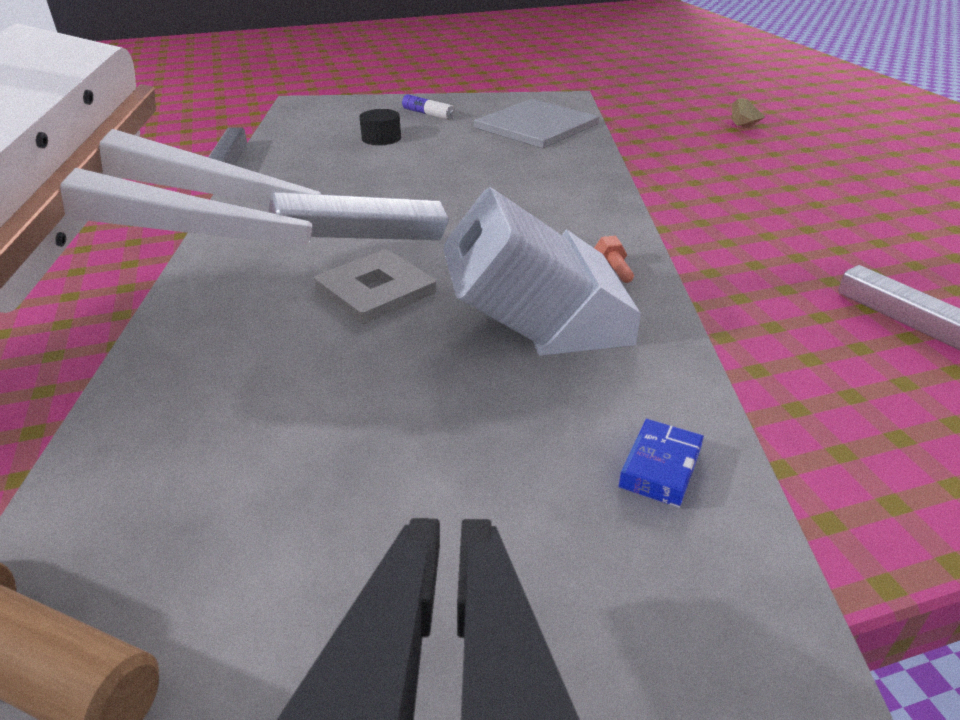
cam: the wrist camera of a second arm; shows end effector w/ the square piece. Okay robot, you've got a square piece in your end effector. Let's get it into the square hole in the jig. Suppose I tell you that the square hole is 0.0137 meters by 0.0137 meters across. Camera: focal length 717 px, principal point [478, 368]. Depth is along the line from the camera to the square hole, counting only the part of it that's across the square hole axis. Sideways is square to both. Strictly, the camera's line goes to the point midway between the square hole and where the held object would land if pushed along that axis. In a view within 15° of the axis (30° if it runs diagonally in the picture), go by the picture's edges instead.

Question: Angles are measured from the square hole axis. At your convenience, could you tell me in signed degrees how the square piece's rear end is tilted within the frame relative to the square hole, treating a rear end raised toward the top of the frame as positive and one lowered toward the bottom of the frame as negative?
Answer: -26°
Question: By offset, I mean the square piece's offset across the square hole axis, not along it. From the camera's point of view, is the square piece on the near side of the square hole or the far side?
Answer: The far side.
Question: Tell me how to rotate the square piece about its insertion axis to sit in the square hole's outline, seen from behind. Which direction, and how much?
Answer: Counterclockwise, 11 degrees
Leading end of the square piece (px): [441, 220]
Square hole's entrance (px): [469, 237]
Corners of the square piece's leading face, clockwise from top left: [440, 202], [449, 219], [441, 239], [433, 222]
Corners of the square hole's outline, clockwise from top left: [476, 217], [482, 232], [461, 258], [456, 242]
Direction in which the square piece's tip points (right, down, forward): [0.88, -0.06, 0.47]
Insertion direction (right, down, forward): [0.78, 0.40, 0.47]
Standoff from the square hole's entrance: 13.0 mm
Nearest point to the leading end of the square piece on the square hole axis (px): [443, 221]
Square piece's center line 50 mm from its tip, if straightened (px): [330, 151]
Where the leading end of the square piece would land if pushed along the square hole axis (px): [467, 237]
